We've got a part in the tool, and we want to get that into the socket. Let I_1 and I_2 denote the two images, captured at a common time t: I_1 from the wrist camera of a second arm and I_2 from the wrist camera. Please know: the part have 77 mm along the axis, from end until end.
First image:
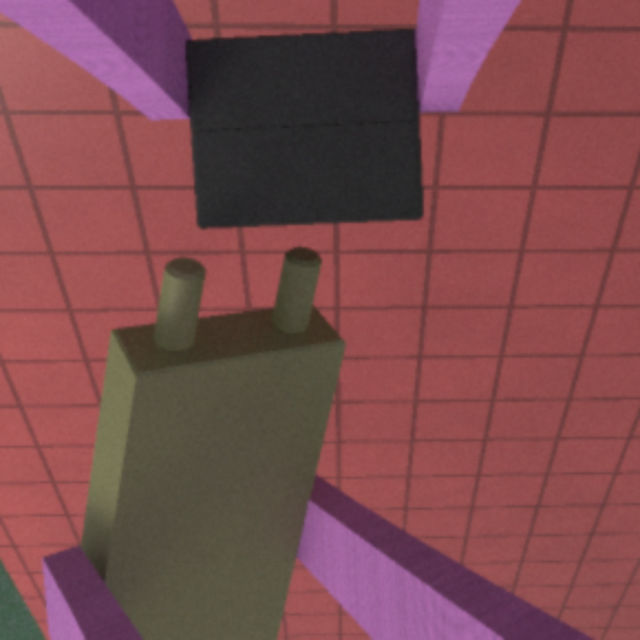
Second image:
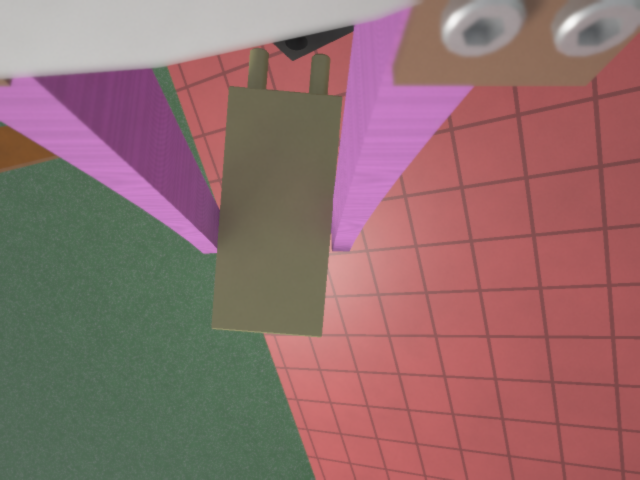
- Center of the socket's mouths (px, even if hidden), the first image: (314, 215)
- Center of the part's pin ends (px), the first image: (247, 259)
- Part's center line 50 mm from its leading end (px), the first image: (192, 553)
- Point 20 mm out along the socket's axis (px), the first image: (323, 360)
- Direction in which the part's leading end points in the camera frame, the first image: [0.22, -0.93, -0.31]
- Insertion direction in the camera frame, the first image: [-0.05, -0.99, -0.10]
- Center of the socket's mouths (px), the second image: (321, 29)
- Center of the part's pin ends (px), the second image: (290, 53)
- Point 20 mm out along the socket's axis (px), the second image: (323, 92)
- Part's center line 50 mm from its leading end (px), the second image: (276, 233)
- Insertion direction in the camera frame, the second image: [-0.02, -0.96, 0.28]
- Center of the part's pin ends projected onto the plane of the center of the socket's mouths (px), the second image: (290, 38)
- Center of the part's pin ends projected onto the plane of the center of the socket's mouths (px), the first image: (245, 221)
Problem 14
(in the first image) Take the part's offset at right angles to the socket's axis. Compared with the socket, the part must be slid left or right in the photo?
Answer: Right
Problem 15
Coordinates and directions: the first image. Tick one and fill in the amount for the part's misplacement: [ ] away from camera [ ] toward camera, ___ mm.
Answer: Toward camera, 0.7 mm
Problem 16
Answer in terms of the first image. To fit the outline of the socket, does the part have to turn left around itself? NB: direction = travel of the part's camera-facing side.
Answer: Yes
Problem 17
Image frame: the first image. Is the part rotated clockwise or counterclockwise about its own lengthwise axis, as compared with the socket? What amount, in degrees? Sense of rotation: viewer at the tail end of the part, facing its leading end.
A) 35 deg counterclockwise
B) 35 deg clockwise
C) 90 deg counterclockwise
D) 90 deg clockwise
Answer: B
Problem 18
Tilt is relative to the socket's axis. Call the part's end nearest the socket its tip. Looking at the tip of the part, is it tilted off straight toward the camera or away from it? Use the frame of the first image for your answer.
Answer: Toward
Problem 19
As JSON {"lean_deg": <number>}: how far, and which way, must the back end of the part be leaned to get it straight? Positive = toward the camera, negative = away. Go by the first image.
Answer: {"lean_deg": 15}
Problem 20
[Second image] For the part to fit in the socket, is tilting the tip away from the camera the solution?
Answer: Yes
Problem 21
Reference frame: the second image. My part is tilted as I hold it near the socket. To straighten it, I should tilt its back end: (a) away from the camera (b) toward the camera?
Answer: b
